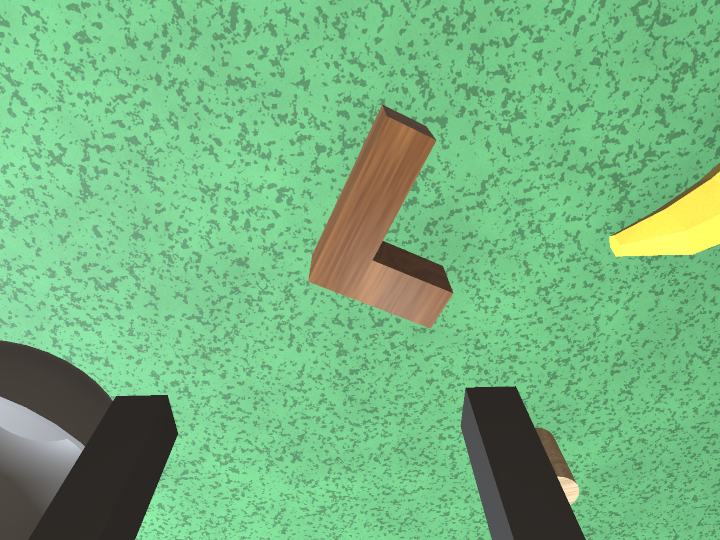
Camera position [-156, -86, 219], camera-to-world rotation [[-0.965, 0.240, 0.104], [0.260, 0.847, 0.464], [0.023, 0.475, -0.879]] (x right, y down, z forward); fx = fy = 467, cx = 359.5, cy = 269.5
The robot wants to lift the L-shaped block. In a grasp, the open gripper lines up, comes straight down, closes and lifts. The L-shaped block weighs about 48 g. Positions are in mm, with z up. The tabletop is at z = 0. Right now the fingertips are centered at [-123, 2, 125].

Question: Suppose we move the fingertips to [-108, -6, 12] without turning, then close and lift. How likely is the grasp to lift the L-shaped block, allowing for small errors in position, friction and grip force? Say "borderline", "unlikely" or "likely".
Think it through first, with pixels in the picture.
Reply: Open fingertips: [215, 231] and [379, 227]
Their height above the table: 12 mm
Way in: a finger hits the L-shaped block at [389, 227].
Answer: unlikely
